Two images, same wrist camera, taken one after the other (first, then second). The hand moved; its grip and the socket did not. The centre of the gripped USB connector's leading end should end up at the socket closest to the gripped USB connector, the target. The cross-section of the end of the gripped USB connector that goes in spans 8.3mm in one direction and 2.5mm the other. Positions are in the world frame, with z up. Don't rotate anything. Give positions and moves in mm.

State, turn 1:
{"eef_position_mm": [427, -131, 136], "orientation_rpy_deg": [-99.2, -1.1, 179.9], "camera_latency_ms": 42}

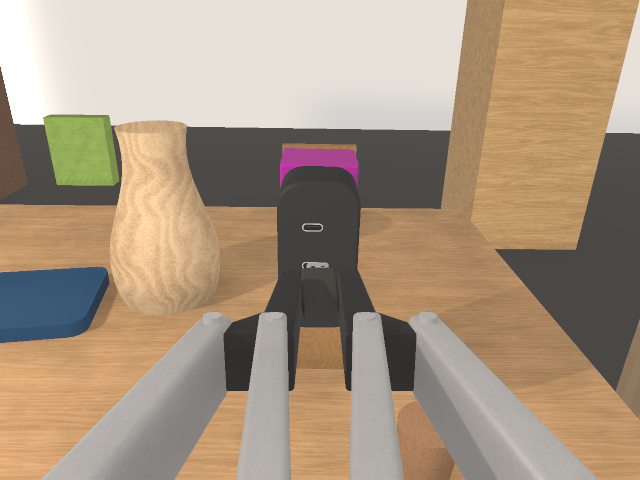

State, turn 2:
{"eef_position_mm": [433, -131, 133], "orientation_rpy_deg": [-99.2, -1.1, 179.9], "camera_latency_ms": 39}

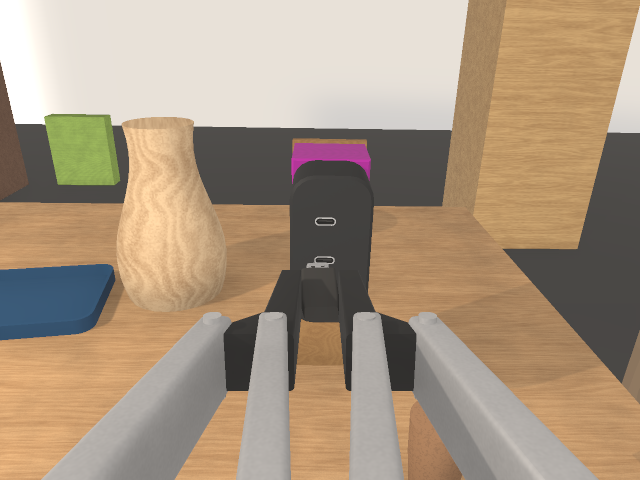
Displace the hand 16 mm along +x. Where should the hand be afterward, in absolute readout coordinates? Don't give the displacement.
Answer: [449, -131, 133]
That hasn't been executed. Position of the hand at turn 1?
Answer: [427, -131, 136]
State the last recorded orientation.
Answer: [-99.2, -1.1, 179.9]
